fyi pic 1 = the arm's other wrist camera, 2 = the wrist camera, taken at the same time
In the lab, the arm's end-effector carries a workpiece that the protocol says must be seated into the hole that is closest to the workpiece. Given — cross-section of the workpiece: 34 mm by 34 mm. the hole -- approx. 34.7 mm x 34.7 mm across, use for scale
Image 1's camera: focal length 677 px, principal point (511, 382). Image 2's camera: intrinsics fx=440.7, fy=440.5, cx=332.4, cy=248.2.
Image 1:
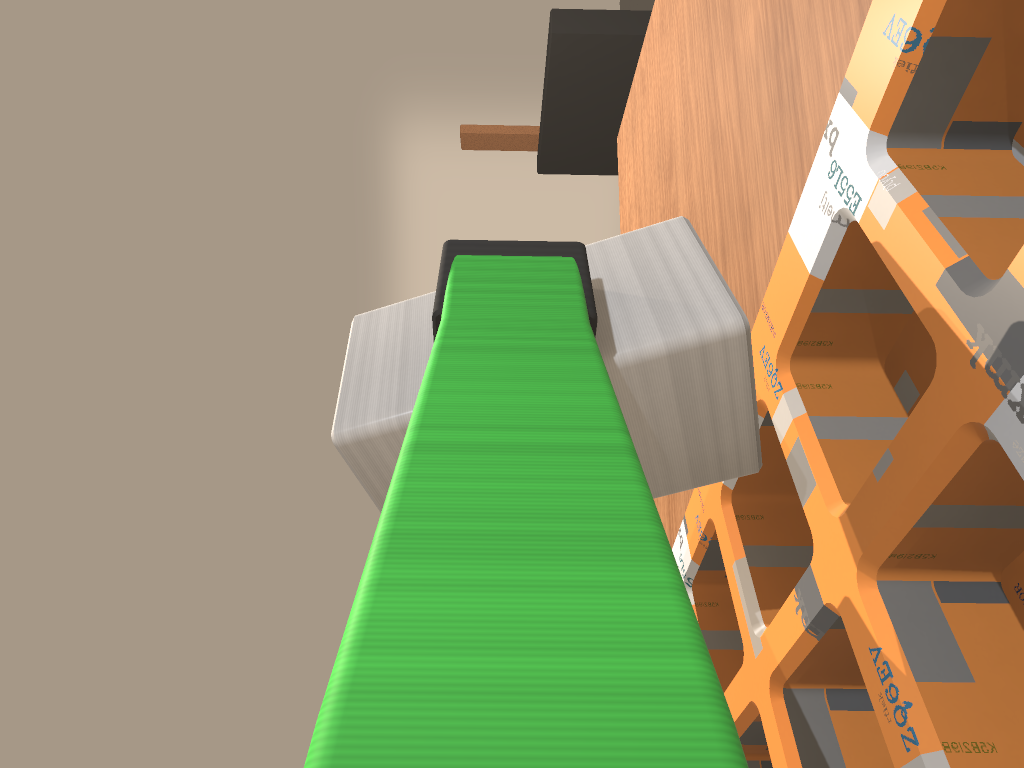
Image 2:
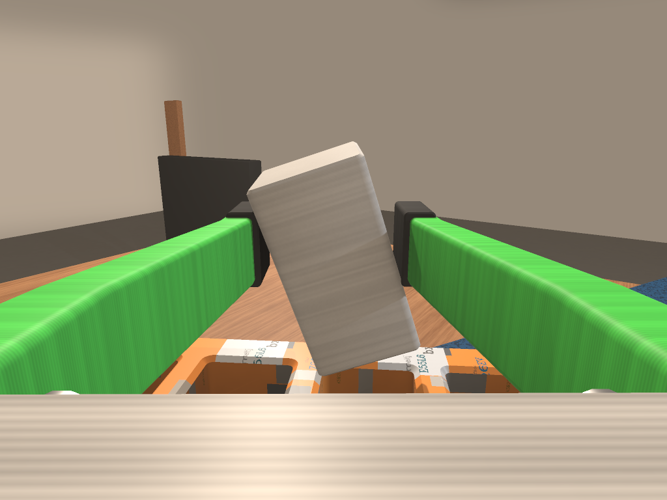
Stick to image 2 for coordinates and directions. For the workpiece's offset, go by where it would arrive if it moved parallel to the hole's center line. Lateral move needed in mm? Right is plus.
1 mm
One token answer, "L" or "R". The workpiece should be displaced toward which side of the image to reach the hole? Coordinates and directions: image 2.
R
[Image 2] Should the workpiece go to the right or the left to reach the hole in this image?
The right
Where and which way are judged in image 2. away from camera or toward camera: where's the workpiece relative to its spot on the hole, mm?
away from camera, 6 mm
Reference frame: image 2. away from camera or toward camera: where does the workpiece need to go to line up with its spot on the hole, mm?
toward camera, 6 mm
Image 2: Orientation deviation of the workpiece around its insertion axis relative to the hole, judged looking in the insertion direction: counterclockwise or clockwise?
counterclockwise
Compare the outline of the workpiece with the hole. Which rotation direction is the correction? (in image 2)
Clockwise
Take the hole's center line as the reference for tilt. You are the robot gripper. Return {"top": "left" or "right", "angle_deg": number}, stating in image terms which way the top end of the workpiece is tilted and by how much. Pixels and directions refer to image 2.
{"top": "left", "angle_deg": 18}
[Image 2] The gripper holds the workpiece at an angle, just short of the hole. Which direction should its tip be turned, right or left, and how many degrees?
Left, 18 degrees
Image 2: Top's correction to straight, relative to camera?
6° away from the camera.
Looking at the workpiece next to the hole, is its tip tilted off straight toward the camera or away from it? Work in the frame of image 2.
Its tip is tilted off away from the camera.
